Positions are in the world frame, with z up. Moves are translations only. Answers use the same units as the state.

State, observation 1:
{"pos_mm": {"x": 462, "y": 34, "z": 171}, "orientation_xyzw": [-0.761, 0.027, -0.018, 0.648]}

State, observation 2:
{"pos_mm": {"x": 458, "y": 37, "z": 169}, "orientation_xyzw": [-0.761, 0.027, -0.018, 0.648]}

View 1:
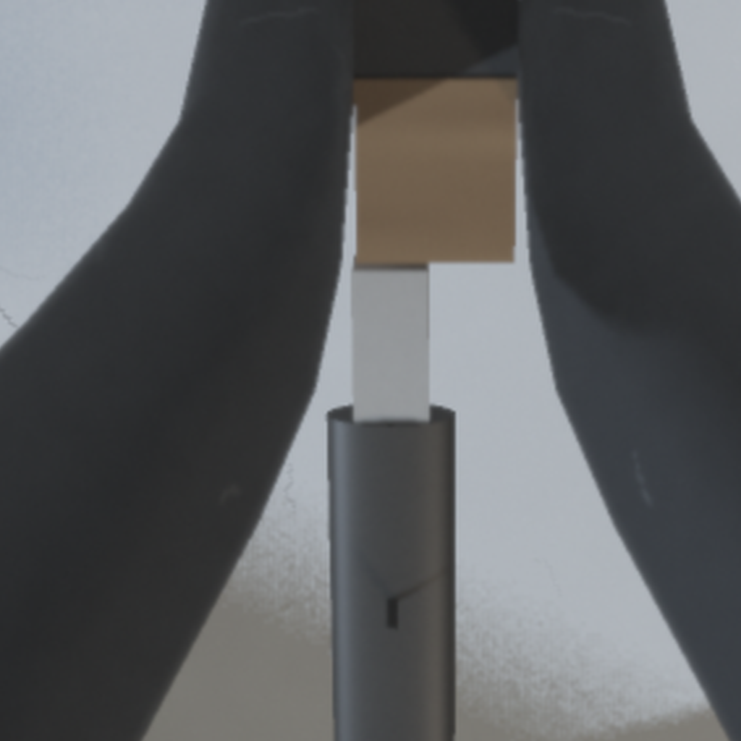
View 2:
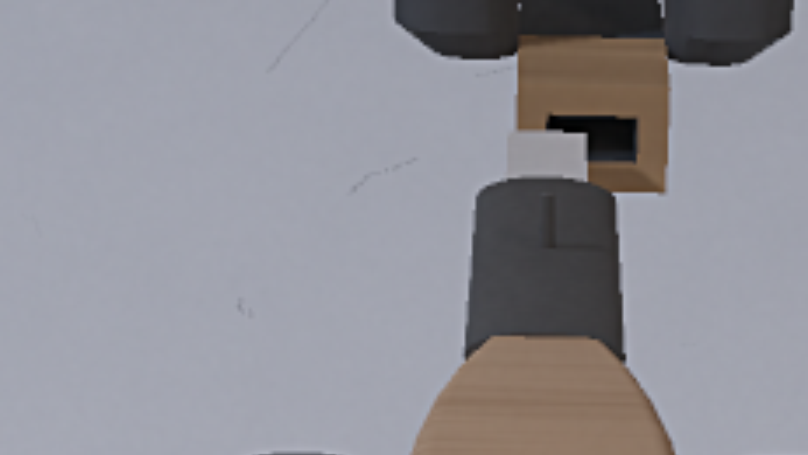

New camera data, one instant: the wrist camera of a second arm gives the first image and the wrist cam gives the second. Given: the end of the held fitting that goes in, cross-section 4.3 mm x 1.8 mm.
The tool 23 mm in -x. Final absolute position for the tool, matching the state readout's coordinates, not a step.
{"x": 435, "y": 37, "z": 169}
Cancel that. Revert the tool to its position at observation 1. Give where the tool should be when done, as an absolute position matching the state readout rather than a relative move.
{"x": 462, "y": 34, "z": 171}
